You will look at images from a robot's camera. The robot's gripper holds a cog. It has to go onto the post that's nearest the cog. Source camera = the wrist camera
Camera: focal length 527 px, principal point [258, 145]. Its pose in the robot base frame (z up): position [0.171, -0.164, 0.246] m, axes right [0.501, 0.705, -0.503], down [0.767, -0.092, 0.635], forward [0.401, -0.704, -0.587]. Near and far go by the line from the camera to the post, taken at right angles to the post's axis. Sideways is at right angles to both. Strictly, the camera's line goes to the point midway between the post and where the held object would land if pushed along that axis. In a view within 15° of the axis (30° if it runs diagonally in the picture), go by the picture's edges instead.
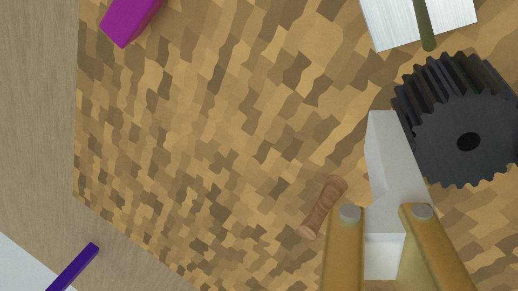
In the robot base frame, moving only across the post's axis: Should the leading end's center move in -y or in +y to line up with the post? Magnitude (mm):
-y, 0.5 mm

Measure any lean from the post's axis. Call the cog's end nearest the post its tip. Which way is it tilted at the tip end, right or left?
left

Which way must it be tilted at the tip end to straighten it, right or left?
right

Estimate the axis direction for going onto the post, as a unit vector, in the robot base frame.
[-0.06, -0.40, -0.92]

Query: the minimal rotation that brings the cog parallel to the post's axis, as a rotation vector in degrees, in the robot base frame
[8, -3, 1]

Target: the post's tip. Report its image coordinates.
[429, 45]

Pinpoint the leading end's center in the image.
[444, 100]

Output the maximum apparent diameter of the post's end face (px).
15 px

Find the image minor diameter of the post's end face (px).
12 px

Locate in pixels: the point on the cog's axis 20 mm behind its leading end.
[465, 136]

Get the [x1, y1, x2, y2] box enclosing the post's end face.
[422, 39, 436, 51]

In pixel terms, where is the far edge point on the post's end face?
[430, 51]

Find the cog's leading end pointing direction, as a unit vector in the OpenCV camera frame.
[0.00, -0.57, 0.82]

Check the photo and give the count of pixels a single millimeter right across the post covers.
2.9

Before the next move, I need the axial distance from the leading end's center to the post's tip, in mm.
40.0 mm

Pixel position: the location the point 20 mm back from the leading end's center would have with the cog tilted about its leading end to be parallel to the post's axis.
[453, 137]

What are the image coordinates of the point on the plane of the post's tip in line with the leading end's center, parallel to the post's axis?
[430, 44]
